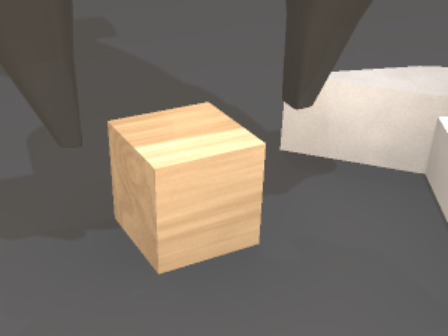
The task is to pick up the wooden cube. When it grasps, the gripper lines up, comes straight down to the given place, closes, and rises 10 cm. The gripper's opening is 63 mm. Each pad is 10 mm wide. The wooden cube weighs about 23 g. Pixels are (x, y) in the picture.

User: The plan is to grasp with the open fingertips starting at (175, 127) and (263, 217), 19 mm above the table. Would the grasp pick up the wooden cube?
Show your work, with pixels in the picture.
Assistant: Way in: clear.
The fingers overlap it by 14 mm from their tips.
Width at the pads: 33 mm
Once gripped, the pads press on it about 5° from head-on.
Weight: about 23 g
Center of mass: (184, 183), 11 mm horizontally from the middle of where it's gripped
The pads can hold that.
Answer: Yes.
